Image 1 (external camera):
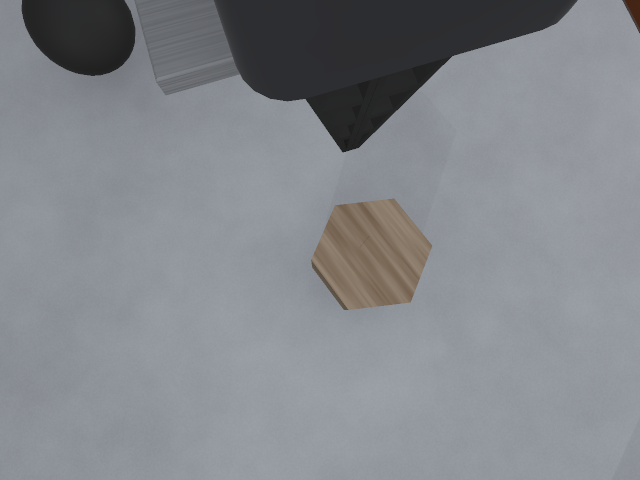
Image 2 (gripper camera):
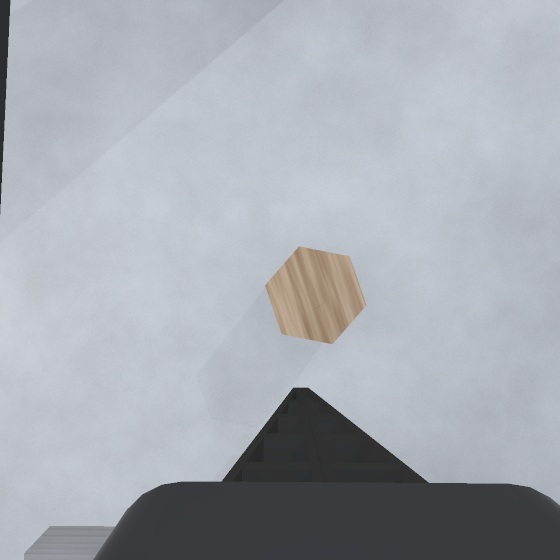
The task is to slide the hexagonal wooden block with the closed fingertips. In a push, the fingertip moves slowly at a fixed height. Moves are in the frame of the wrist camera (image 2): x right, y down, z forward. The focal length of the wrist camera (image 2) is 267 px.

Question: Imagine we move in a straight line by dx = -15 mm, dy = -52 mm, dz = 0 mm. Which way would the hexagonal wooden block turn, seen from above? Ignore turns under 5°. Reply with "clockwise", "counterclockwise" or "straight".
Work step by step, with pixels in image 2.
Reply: The push goes from (300, 392) to (270, 289).
In image 2, it goes mostly up.
The center of mass is at (312, 293).
The push's line passes left of the center of mass.
Pushing up, left of the center of mass, turns it clockwise.
Answer: clockwise

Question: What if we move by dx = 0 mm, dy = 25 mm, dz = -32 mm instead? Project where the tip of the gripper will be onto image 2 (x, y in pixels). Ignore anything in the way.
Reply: (307, 493)

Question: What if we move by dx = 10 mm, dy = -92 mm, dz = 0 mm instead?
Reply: (320, 209)

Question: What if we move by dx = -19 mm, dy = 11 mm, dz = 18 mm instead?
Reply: (265, 397)
